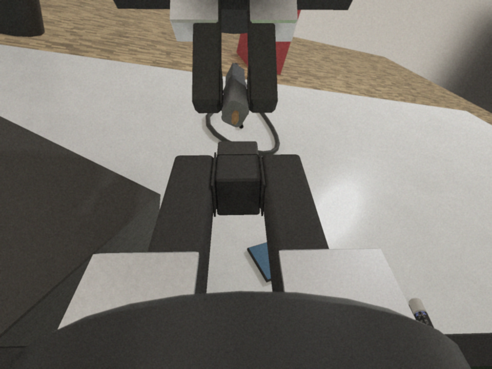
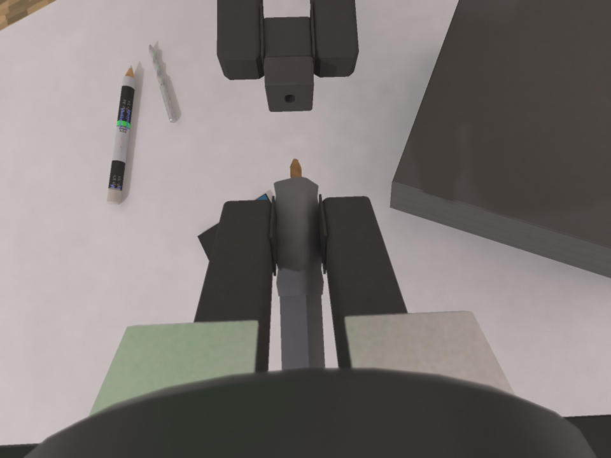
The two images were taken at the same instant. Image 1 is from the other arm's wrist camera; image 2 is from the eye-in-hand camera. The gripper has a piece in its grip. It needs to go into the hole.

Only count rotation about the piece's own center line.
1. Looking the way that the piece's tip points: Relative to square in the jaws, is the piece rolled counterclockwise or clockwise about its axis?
Counterclockwise
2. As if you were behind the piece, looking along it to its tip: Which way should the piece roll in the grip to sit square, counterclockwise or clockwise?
Clockwise
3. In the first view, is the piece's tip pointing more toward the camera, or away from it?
Toward
